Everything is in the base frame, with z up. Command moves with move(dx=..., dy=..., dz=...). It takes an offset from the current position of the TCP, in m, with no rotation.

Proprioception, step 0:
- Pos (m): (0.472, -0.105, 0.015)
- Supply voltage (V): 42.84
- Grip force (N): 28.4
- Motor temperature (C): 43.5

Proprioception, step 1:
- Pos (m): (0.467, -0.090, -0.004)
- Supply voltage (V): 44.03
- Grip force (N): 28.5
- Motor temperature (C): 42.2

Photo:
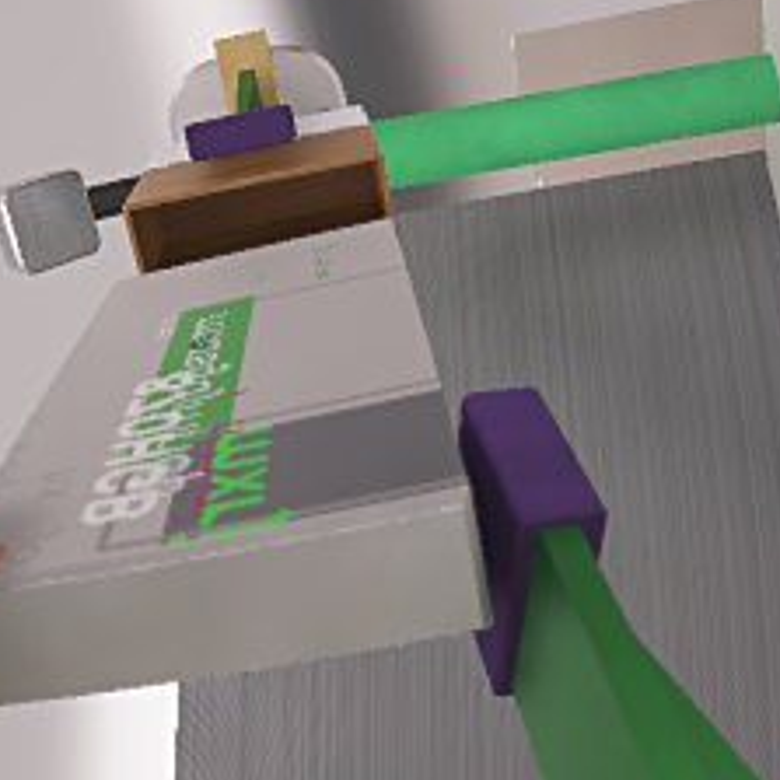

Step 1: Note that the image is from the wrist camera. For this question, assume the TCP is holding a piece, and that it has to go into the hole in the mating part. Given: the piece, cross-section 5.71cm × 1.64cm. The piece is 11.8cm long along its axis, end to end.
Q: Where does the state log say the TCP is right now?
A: (0.467, -0.090, -0.004)
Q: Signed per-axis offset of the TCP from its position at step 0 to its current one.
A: (-0.005, 0.015, -0.019)
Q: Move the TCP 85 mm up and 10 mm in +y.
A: move(dx=0.000, dy=0.010, dz=0.085)
